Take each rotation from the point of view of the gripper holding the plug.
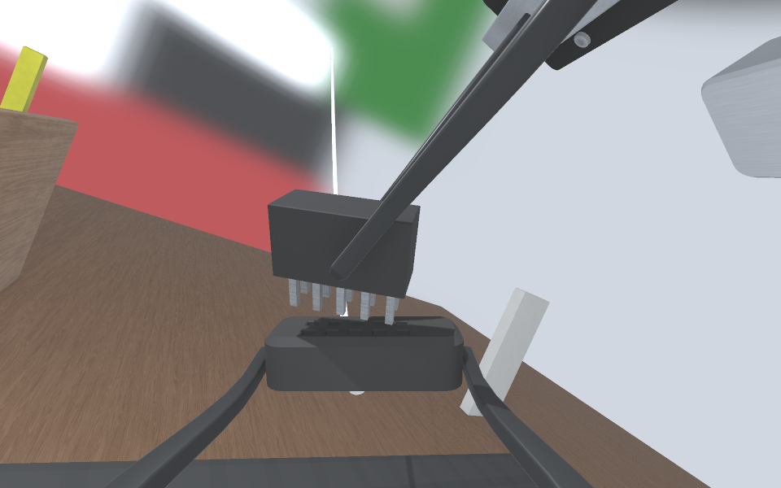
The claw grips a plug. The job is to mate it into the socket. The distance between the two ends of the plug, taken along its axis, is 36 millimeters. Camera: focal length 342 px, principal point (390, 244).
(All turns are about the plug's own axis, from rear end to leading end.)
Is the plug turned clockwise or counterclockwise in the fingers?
Clockwise

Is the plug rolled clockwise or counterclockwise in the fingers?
Clockwise
